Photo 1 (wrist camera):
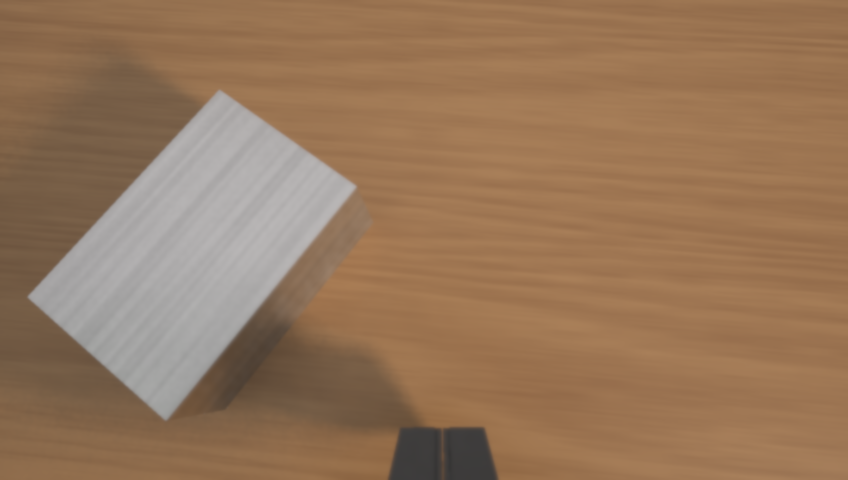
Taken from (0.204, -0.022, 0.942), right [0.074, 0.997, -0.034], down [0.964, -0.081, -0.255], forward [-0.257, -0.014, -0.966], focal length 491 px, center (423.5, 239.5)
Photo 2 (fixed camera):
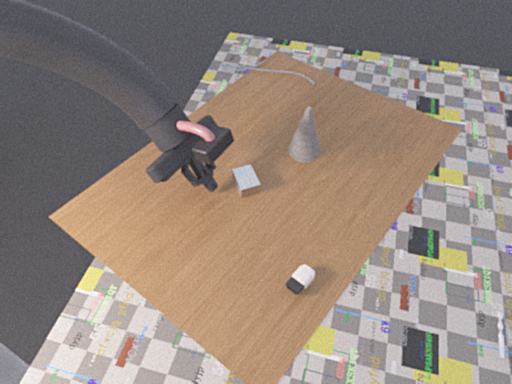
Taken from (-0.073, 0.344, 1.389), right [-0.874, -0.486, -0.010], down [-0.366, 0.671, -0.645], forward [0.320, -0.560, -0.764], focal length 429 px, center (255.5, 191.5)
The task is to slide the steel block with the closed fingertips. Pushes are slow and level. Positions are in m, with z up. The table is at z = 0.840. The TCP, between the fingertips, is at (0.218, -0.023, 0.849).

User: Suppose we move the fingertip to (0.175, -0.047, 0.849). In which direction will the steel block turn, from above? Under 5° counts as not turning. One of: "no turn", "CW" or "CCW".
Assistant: CCW

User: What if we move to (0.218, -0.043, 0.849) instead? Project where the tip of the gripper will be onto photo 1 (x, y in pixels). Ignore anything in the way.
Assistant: (330, 459)

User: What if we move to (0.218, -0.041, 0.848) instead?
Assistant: (345, 457)
